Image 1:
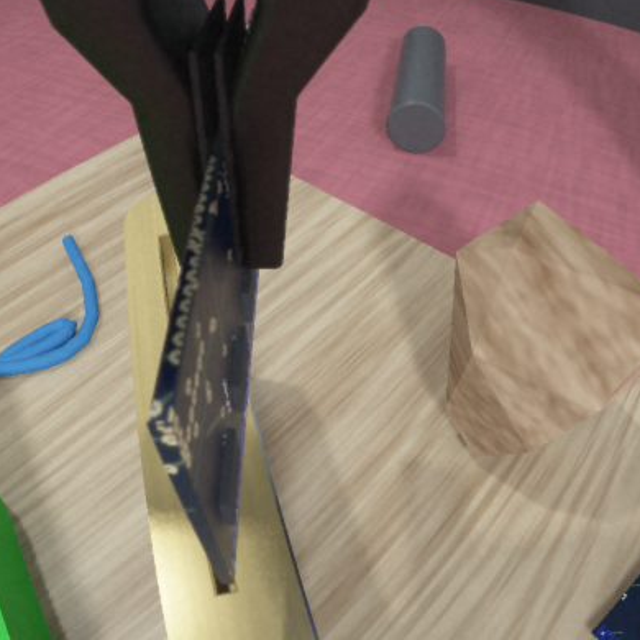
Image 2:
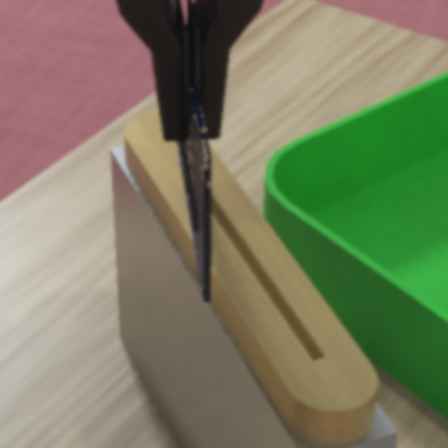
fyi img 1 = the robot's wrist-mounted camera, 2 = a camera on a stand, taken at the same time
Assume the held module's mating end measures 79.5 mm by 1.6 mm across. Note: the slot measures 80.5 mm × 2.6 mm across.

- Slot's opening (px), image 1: (184, 374)
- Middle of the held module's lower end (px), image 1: (249, 325)
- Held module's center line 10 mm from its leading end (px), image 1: (243, 278)
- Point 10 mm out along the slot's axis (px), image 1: (174, 338)
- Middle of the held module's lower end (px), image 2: (188, 192)
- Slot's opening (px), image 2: (245, 250)
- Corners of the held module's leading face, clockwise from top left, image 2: (170, 106), (176, 105), (210, 297), (202, 297)
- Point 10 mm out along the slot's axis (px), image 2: (246, 216)
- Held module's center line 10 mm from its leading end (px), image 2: (187, 156)
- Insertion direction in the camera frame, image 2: [-0.01, 0.81, 0.58]
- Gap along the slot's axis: 16.2 mm
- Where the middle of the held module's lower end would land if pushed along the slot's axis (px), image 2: (188, 248)
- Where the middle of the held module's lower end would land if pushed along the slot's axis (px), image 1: (256, 387)
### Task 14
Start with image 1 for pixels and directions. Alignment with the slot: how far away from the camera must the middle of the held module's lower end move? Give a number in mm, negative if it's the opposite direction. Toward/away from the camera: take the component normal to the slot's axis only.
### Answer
+5.7
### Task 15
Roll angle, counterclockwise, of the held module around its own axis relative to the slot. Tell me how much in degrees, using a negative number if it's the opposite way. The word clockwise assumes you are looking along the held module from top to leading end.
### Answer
-15
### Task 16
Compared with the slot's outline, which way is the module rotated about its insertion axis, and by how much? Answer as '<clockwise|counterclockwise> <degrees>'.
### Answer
clockwise 15
